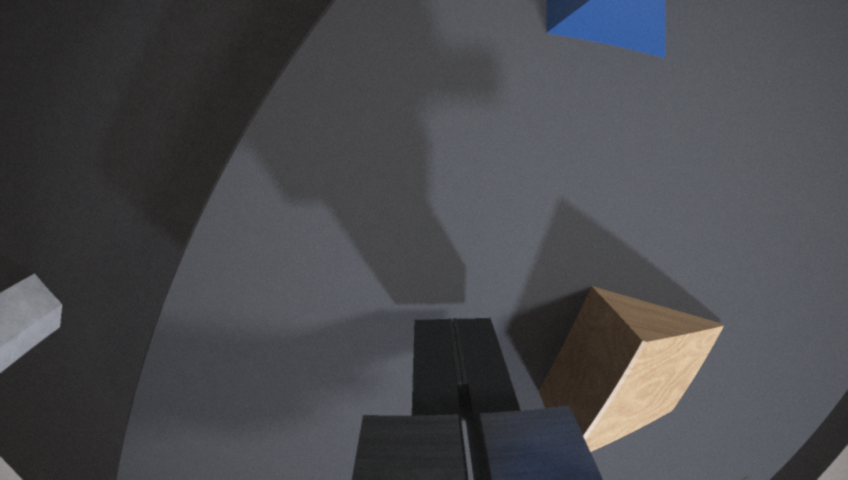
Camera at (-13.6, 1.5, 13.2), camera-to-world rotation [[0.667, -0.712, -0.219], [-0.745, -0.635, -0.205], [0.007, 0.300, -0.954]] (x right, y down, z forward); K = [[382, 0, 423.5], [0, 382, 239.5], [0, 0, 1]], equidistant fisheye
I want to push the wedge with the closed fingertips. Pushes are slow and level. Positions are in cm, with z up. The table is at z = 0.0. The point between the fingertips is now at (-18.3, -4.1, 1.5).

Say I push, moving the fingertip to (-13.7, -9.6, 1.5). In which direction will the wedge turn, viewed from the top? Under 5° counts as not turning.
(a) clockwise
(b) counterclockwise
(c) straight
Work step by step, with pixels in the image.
The push goes from (452, 335) to (629, 330).
In the image, it goes mostly right.
The center of mass is at (633, 371).
The push's line passes above the center of mass.
Pushing right, above the center of mass, turns it clockwise.
Answer: a

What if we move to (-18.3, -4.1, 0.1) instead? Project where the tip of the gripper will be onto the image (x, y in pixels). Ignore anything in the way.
(449, 316)

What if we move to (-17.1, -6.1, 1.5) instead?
(512, 343)
